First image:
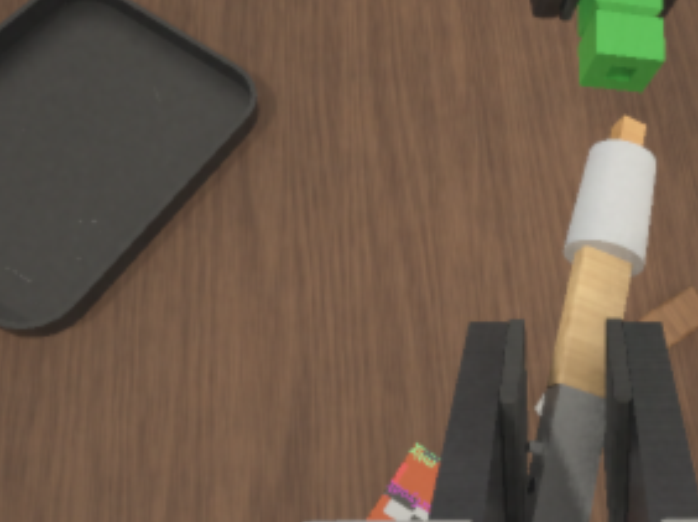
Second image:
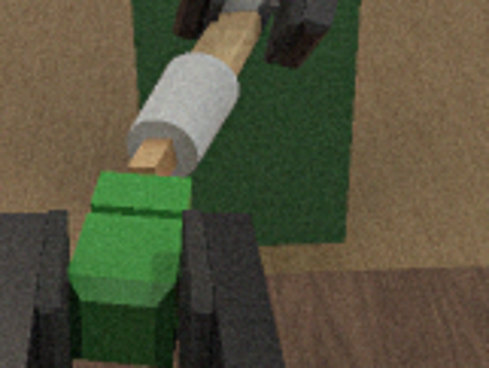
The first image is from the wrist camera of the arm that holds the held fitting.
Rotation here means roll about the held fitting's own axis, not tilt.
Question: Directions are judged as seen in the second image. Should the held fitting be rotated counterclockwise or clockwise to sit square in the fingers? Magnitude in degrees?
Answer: 26° clockwise
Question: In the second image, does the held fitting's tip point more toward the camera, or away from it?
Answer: Toward
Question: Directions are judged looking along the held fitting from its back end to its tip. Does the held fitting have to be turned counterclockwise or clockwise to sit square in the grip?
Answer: Counterclockwise
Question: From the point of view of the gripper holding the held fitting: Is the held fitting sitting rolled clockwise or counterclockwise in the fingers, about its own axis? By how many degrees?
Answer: 26° clockwise
